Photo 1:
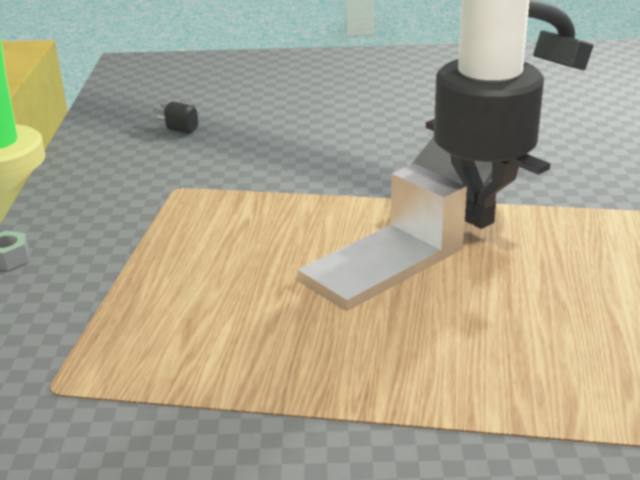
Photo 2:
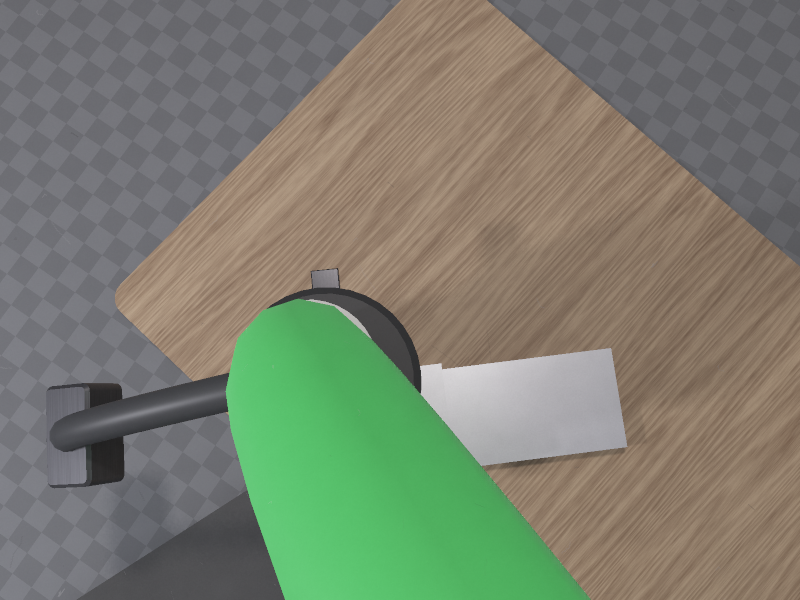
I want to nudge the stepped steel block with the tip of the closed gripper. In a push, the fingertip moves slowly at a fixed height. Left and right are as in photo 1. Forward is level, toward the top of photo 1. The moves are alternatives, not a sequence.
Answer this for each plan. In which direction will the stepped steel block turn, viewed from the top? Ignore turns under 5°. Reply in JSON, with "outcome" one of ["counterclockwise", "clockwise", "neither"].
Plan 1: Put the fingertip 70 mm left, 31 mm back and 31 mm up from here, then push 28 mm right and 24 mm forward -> {"outcome": "neither"}
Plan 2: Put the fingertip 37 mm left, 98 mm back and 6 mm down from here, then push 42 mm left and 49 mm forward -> {"outcome": "clockwise"}
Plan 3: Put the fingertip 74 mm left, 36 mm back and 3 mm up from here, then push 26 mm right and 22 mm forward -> {"outcome": "neither"}
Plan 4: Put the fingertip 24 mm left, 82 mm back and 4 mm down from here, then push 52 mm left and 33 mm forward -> {"outcome": "clockwise"}
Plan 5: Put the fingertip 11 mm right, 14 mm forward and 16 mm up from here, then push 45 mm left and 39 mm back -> {"outcome": "clockwise"}
